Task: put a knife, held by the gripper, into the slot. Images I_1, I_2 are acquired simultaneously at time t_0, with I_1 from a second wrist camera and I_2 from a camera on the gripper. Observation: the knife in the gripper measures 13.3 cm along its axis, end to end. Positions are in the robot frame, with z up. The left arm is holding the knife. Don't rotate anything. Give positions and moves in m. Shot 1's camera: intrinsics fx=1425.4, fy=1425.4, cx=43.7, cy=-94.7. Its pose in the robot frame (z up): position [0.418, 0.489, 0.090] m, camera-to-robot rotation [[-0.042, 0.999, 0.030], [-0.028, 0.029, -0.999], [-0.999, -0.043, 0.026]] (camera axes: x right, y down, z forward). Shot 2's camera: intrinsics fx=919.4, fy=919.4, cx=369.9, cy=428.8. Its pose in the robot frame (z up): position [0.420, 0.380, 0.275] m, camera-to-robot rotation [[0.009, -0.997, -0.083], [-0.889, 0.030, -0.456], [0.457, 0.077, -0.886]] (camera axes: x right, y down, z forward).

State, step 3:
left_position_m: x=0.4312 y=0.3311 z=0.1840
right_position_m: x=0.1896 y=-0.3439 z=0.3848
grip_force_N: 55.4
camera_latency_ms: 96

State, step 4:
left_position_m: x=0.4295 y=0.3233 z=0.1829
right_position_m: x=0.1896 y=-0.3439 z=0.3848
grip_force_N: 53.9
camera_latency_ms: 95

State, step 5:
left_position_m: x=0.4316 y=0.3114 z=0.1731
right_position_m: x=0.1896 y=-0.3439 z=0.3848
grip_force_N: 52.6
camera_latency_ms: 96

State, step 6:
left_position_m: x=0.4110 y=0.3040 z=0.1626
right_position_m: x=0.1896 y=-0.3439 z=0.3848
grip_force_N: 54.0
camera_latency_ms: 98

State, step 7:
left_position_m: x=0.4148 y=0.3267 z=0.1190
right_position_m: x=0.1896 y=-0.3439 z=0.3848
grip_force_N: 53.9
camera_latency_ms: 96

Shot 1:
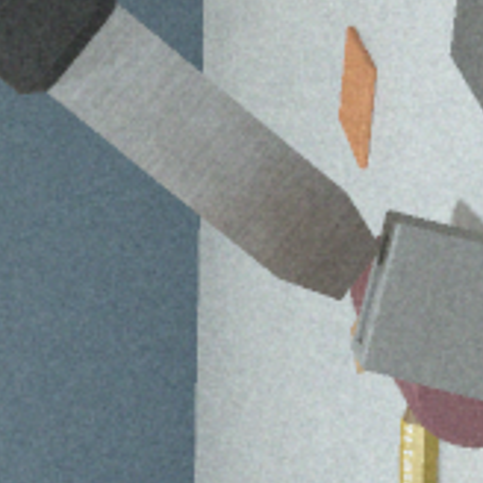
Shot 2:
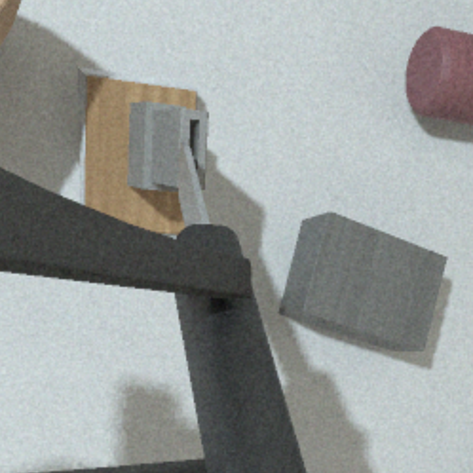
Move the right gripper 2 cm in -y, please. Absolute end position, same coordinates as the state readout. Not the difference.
x=0.1896 y=-0.3639 z=0.3848
